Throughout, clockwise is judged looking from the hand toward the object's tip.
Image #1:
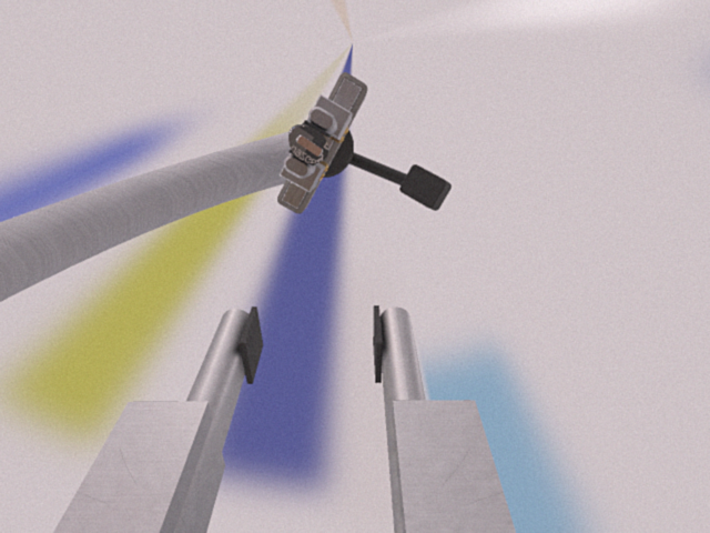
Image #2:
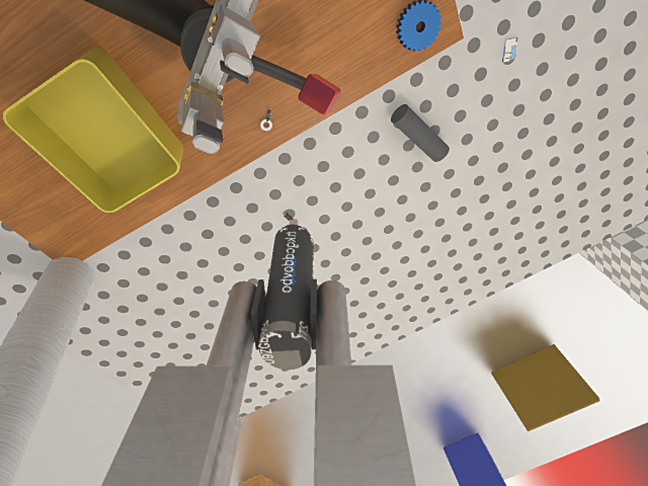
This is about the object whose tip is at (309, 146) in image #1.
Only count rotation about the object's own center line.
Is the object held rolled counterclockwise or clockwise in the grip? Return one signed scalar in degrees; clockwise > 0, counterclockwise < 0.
-4
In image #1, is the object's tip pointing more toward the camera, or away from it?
Toward
